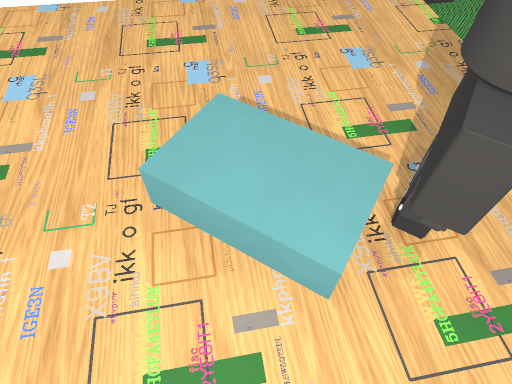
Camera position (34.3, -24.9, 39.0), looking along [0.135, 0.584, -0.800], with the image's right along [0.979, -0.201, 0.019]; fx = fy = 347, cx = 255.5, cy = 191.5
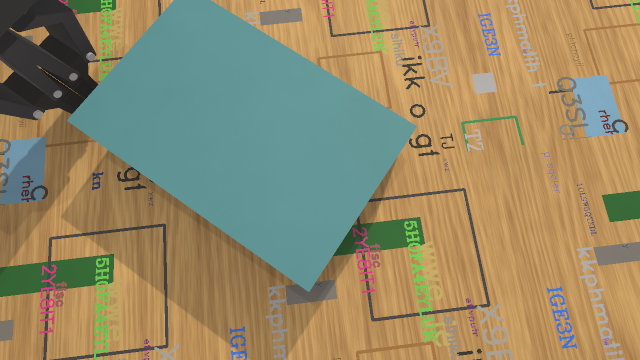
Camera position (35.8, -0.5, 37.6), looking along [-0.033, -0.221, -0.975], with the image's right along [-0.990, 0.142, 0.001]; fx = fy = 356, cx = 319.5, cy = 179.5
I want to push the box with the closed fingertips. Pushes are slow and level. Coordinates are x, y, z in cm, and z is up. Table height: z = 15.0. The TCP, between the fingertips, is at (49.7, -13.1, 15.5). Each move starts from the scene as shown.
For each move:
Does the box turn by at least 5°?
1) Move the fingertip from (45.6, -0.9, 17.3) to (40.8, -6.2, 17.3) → No.
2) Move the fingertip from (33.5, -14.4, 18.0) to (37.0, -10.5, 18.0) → No.
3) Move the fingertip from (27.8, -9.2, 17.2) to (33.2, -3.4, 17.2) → Yes.
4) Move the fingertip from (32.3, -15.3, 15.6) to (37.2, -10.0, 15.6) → No.
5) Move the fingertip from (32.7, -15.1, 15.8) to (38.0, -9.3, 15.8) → No.
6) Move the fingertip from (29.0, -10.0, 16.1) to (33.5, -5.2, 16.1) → Yes.
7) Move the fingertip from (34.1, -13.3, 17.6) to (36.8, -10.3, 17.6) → No.
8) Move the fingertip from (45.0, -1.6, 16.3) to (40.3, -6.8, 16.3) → No.
